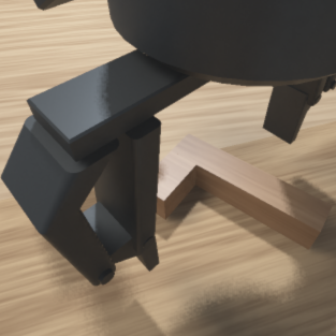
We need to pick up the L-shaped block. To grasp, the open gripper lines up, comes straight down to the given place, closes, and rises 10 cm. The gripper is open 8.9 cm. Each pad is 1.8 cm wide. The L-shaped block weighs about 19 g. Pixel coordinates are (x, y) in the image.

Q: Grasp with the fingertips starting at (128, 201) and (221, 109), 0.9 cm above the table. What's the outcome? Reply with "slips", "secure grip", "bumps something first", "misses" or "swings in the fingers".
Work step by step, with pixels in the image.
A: Way in: clear.
The fingers overlap it by 0.9 cm from their tips.
Width at the pads: 4.3 cm
Once gripped, the pads press on it about 5° from head-on.
Weight: about 19 g
Center of mass: (224, 185), 3.1 cm horizontally from the middle of where it's gripped
The pads can hold that.
Answer: secure grip
